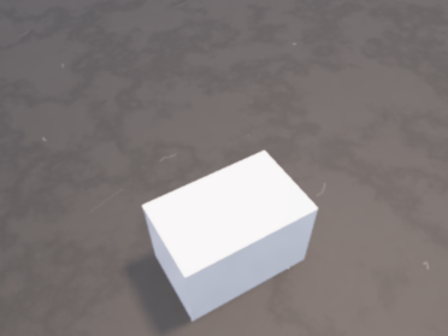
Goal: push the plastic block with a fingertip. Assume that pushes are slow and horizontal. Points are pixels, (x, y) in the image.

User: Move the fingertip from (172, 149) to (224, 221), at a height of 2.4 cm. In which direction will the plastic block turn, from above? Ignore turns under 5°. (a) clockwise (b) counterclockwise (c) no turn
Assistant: c
